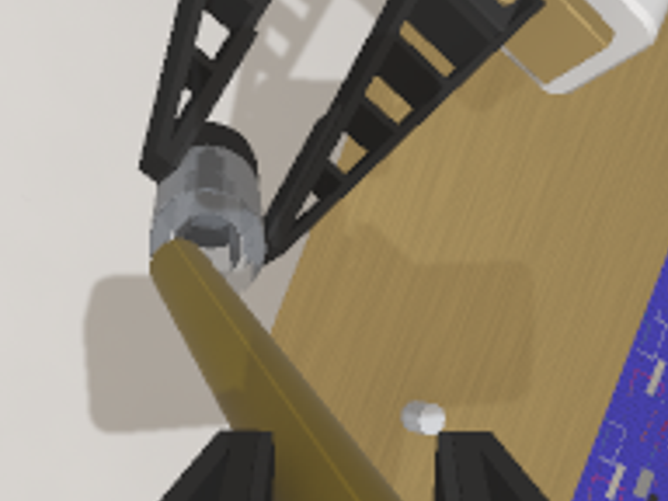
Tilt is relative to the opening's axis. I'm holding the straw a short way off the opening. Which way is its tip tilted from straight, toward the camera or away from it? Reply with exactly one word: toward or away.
away
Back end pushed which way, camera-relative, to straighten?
Away from the camera.
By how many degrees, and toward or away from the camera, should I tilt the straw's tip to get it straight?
9 degrees, toward the camera.
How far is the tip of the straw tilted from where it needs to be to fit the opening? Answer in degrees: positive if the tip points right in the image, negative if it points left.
-9°
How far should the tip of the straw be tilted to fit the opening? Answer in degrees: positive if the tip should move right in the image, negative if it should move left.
+9°
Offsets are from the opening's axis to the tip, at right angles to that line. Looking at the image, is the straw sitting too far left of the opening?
Yes
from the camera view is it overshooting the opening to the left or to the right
to the left
